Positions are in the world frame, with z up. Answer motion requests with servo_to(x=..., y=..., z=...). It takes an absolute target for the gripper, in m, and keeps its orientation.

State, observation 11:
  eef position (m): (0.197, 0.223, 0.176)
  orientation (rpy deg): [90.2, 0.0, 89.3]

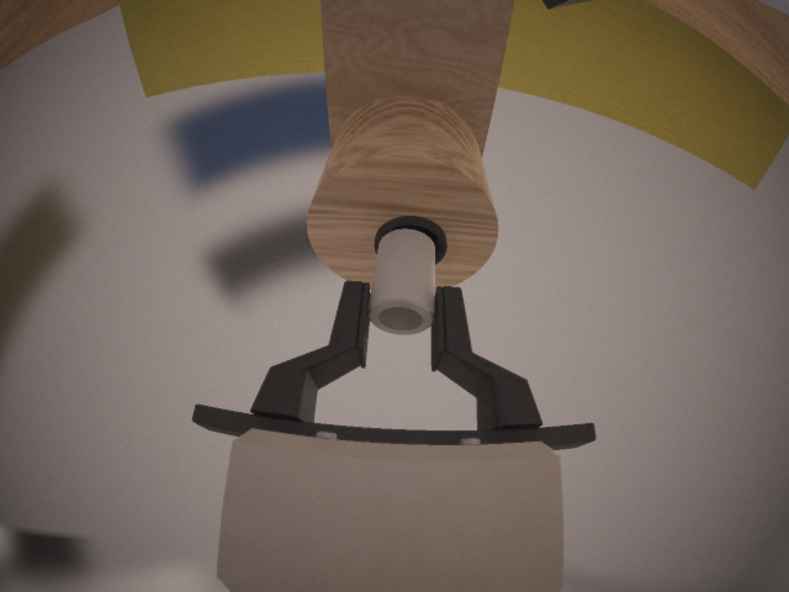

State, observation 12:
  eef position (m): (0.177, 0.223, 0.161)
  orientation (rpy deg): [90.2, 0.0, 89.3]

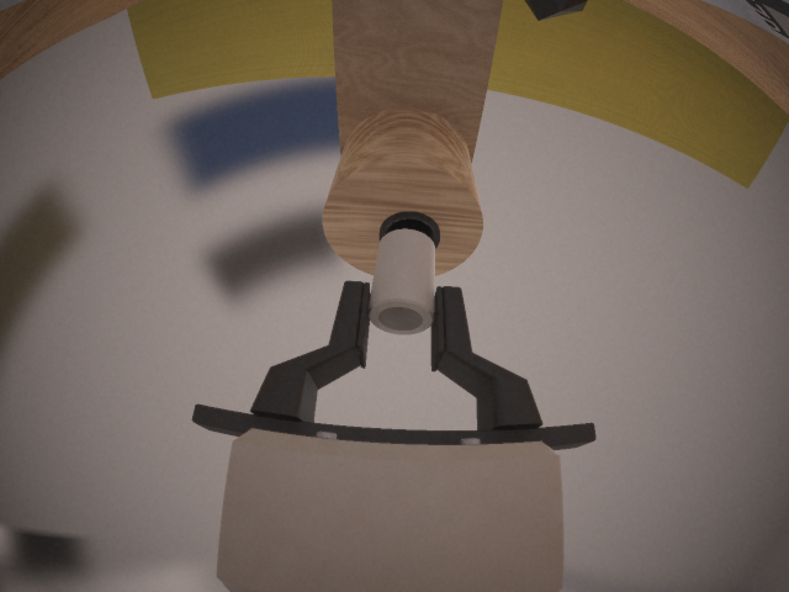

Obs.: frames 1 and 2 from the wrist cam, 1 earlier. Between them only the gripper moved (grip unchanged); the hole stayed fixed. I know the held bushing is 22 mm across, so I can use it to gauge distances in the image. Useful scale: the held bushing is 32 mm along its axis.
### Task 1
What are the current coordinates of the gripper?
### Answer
(0.177, 0.223, 0.161)

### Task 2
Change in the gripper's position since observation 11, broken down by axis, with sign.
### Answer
(-0.020, 0.000, -0.015)
